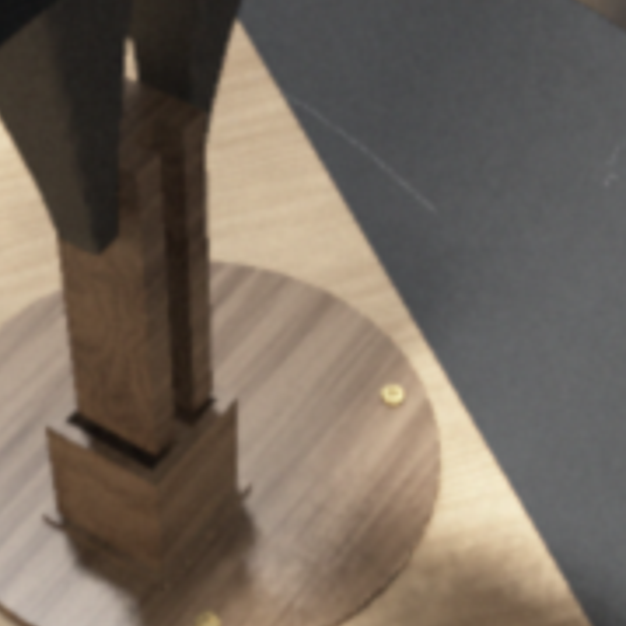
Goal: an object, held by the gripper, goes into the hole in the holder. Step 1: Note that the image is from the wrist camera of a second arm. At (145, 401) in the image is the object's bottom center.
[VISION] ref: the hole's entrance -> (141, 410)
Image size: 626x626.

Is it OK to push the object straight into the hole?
Yes. It's lined up and straight, so guide it straight in.
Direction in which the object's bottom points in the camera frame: [0.01, 0.69, 0.73]
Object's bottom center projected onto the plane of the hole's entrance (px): (145, 412)
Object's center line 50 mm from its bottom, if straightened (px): (132, 208)
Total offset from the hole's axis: 1.0 mm
